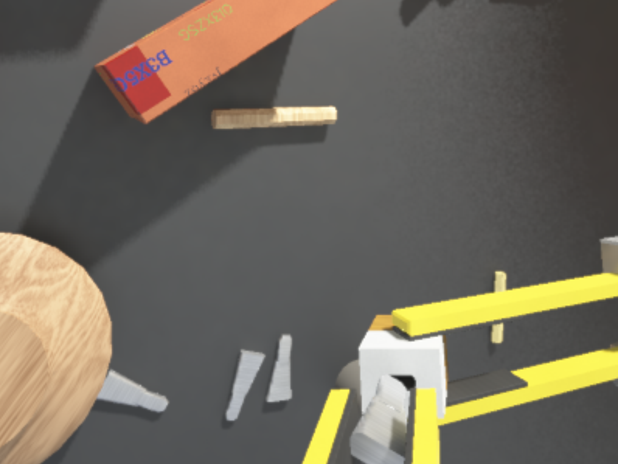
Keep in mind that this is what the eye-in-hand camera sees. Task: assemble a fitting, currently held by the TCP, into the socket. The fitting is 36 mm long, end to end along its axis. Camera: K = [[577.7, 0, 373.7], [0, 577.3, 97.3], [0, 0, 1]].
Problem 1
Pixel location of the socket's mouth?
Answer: (400, 382)
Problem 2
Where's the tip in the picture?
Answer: (392, 382)
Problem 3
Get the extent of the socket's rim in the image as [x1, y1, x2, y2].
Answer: [386, 375, 415, 390]
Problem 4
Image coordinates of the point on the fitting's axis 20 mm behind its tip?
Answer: (386, 419)
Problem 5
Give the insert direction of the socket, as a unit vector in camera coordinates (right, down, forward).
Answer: [0.16, 0.08, 0.98]
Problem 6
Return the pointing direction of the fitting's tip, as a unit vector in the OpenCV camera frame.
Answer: [0.10, 0.06, 0.99]
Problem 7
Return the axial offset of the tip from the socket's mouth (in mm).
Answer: 3.4
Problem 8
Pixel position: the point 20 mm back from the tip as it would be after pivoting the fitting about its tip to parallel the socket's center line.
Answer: (381, 417)
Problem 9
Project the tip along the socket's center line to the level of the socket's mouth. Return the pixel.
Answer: (394, 377)
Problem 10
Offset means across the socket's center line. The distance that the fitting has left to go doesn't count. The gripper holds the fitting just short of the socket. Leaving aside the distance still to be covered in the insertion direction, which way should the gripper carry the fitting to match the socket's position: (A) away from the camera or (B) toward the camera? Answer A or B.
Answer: A
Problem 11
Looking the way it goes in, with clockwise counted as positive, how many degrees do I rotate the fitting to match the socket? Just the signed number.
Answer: -31.1
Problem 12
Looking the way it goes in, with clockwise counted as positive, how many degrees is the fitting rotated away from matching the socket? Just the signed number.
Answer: +31.1
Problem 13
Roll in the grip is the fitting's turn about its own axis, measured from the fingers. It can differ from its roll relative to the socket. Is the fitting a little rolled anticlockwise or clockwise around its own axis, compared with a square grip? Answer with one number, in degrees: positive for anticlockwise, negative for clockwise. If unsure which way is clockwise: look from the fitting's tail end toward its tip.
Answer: -31.1
